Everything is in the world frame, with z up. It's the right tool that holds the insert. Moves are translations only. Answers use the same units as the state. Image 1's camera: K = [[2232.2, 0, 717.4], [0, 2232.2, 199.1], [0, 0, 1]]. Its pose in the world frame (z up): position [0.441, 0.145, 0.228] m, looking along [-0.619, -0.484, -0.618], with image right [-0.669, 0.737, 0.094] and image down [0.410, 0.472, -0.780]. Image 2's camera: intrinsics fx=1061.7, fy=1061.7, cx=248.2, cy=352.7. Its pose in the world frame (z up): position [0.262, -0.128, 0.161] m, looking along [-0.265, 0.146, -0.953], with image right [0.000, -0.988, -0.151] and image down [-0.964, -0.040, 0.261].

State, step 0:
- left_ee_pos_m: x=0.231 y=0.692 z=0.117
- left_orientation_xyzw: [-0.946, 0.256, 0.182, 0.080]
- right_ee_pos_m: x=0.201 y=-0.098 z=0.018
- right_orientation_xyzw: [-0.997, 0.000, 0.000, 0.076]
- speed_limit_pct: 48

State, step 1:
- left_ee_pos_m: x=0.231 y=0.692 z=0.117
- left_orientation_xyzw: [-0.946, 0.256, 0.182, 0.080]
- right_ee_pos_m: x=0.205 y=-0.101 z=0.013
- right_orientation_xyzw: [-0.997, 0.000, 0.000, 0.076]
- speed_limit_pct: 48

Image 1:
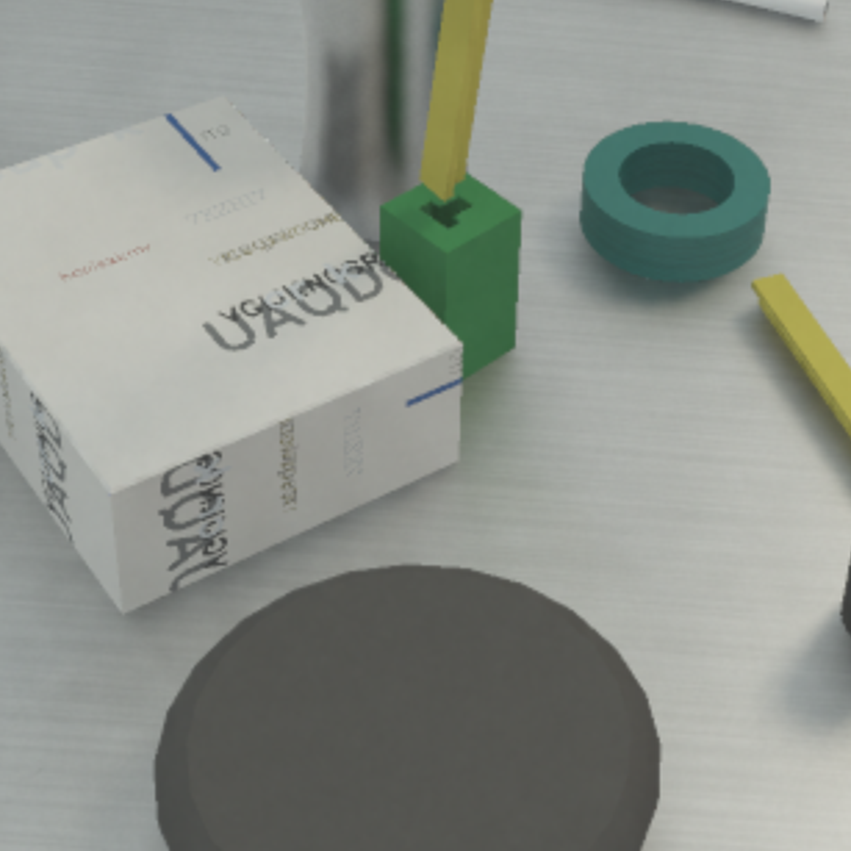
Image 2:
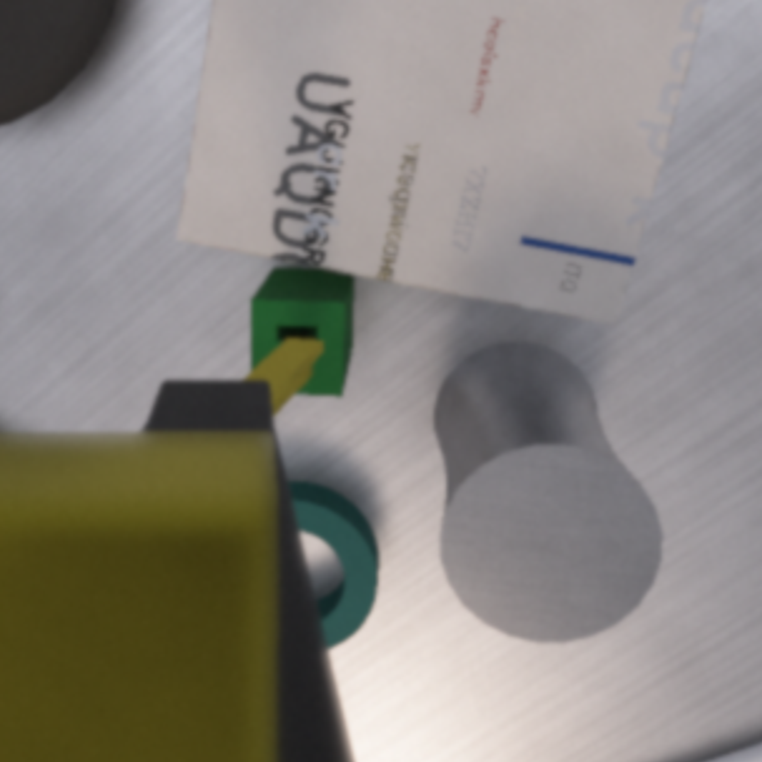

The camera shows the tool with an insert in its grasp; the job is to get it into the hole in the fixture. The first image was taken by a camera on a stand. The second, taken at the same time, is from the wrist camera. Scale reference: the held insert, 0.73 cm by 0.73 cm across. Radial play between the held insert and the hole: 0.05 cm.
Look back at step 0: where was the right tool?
x=0.201 y=-0.098 z=0.018
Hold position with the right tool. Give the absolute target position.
x=0.205 y=-0.101 z=0.013
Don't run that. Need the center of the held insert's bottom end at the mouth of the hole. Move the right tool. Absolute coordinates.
x=0.206 y=-0.099 z=0.008
